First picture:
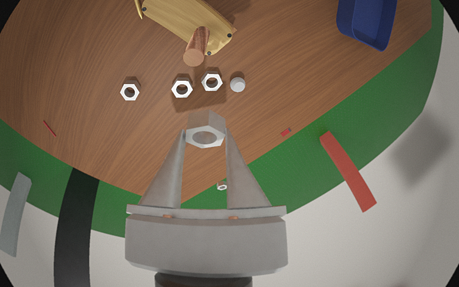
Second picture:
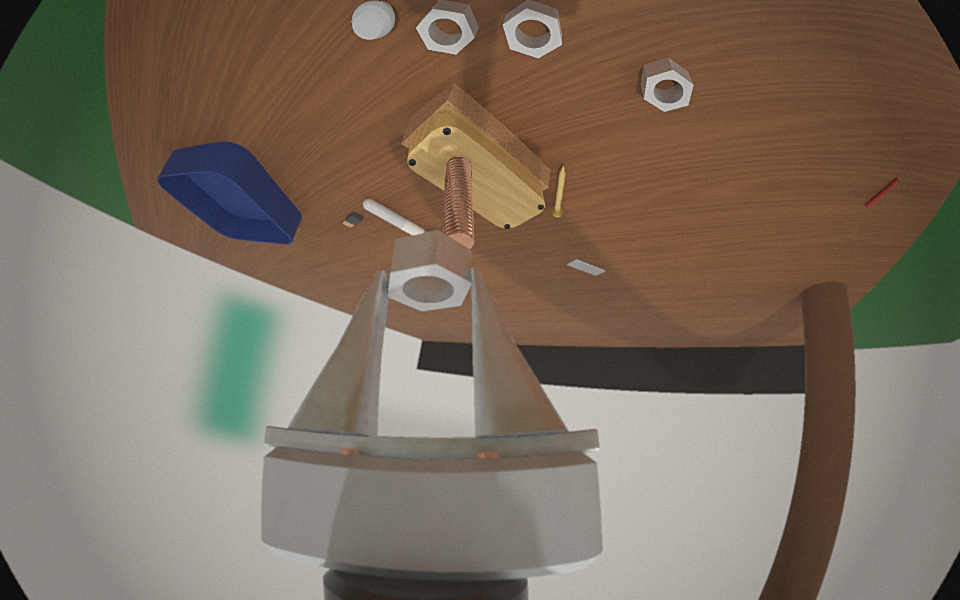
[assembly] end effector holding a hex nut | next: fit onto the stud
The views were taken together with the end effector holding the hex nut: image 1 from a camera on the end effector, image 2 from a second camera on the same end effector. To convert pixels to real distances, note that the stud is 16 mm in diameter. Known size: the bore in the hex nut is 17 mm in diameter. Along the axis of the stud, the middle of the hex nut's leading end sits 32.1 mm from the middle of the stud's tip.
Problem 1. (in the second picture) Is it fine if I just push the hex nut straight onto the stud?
Not yet. Swing the hex nut's back end 2.2 deg away from the camera, pivoting on its leading end. Shift the hex nut 11.2 mm right and 34.1 mm away from the camera. Then slide it straight on.
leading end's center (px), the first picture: (205, 122)
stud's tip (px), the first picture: (193, 58)
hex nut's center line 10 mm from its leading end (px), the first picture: (204, 133)
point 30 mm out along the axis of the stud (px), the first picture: (185, 81)
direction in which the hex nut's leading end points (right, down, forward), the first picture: [-0.03, -0.88, 0.47]
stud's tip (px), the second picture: (458, 243)
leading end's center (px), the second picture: (430, 257)
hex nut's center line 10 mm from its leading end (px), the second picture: (428, 281)
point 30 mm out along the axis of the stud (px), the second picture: (458, 298)
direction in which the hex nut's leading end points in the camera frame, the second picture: [-0.03, -0.88, 0.47]
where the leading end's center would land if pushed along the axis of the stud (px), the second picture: (434, 192)
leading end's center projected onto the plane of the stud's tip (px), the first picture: (208, 93)

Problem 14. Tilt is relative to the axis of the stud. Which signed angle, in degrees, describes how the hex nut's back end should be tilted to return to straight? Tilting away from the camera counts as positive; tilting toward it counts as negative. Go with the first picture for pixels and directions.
-2.1°
